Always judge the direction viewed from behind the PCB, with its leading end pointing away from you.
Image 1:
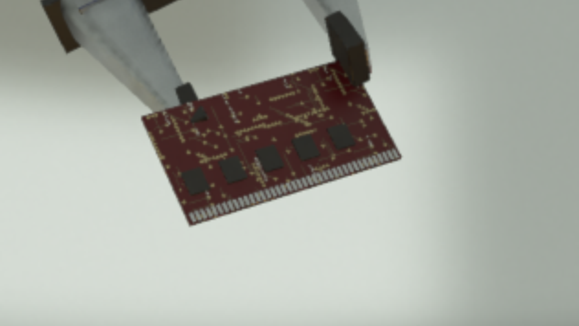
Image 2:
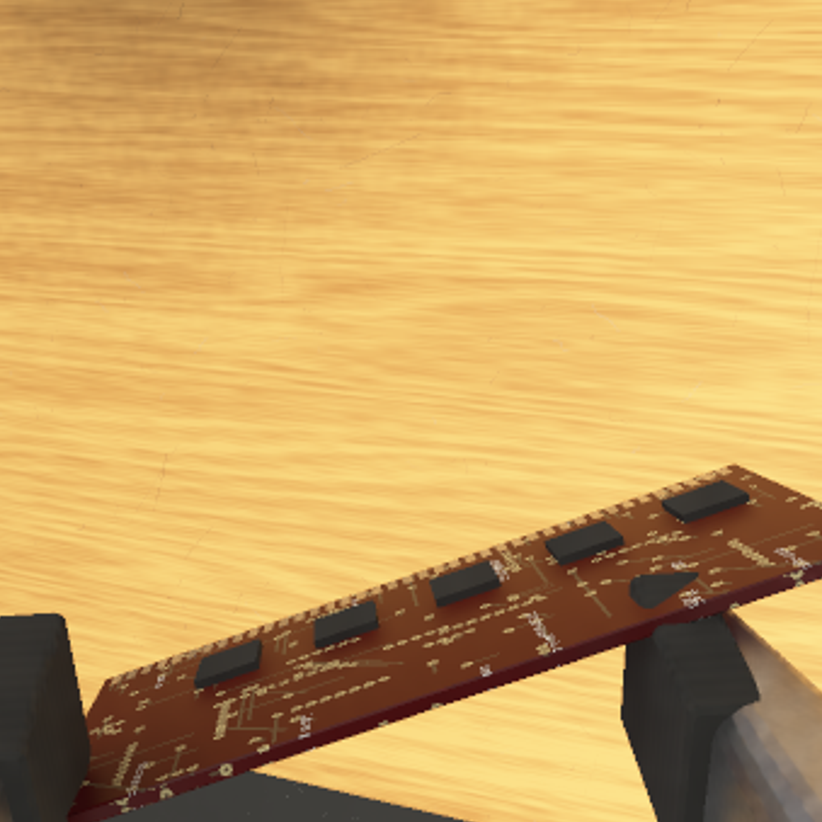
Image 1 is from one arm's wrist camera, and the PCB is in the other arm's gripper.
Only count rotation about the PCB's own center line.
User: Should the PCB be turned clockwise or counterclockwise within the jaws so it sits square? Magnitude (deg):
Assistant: Clockwise, 16°

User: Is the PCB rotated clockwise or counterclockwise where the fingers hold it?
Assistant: Counterclockwise
